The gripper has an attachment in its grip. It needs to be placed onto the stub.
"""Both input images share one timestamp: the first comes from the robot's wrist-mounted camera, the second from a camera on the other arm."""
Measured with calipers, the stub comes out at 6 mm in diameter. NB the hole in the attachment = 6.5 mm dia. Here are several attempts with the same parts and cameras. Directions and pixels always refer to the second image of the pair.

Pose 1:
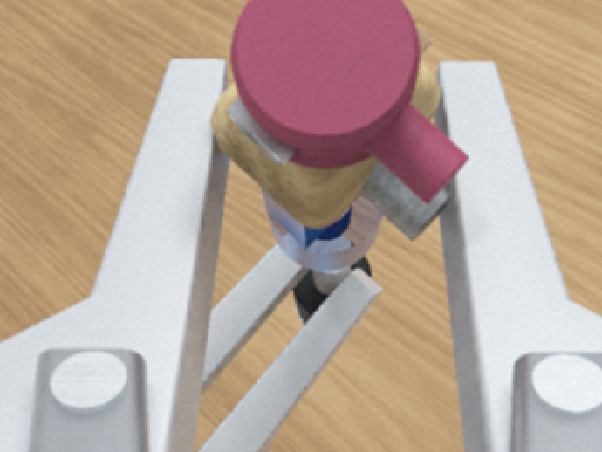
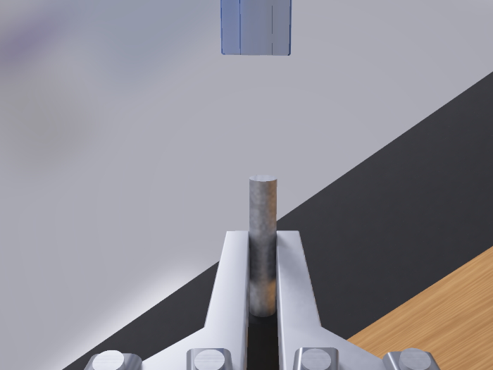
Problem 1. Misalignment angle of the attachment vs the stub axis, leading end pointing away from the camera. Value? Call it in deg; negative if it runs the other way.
0
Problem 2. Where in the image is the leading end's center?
[256, 55]
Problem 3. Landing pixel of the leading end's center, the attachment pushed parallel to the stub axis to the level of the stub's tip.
[256, 177]

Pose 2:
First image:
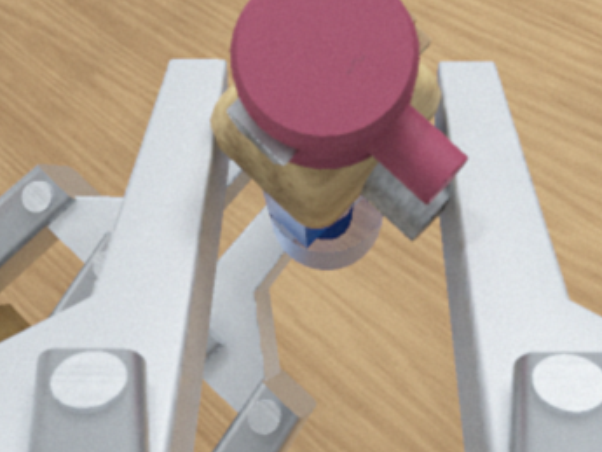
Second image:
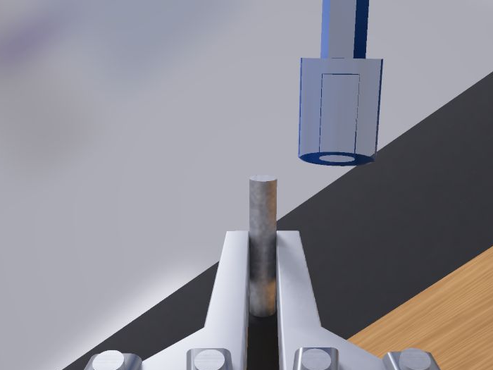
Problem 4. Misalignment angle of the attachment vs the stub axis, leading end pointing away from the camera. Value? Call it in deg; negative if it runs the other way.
0
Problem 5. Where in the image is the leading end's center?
[336, 158]
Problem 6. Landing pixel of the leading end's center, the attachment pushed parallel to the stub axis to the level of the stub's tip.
[334, 199]
